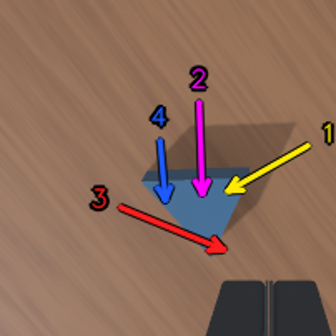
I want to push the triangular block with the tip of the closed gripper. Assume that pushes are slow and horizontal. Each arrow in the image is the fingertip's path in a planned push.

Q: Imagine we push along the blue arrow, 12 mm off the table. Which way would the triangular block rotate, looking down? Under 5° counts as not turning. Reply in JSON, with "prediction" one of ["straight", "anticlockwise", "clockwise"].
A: {"prediction": "anticlockwise"}
